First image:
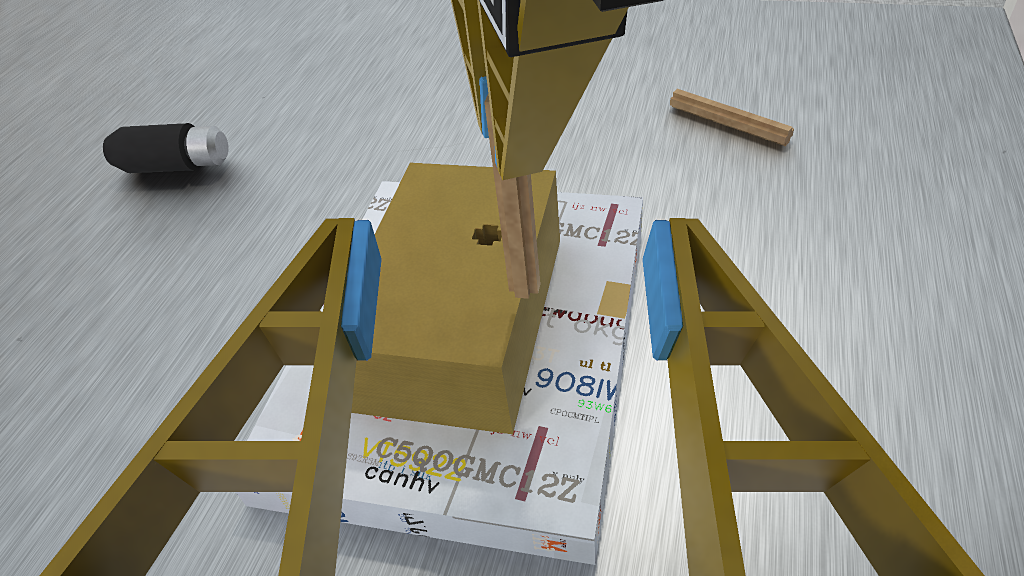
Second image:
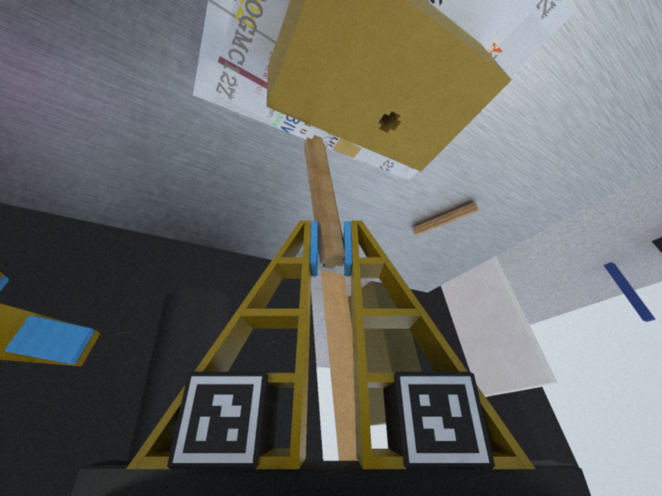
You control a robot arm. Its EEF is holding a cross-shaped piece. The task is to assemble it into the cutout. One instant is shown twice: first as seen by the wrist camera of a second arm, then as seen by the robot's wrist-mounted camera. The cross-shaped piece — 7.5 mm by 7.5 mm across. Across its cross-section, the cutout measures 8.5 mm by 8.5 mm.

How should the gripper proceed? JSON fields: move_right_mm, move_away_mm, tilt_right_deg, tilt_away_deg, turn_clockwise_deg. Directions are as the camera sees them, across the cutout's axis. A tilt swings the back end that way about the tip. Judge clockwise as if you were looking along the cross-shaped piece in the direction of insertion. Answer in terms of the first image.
{"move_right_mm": -7.9, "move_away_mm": 30.3, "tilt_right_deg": 0, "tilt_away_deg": -2, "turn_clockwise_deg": 1}
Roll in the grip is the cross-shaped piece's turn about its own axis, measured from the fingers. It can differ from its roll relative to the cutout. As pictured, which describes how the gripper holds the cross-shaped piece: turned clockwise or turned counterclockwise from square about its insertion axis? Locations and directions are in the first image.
It's held turned clockwise from square.
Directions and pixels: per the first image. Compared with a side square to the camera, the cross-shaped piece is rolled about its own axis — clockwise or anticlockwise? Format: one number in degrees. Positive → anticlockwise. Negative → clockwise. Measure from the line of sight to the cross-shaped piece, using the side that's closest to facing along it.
-15
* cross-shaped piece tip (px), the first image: (524, 287)
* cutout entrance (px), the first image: (487, 234)
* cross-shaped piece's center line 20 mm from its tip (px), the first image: (518, 226)
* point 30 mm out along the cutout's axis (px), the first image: (474, 149)
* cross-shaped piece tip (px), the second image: (314, 143)
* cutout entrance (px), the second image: (389, 122)
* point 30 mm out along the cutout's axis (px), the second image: (407, 173)
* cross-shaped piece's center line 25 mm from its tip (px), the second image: (321, 190)
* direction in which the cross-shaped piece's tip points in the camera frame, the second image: [-0.14, -0.84, 0.53]
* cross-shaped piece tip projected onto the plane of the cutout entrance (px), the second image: (312, 132)
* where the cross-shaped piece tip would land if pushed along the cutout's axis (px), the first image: (527, 307)
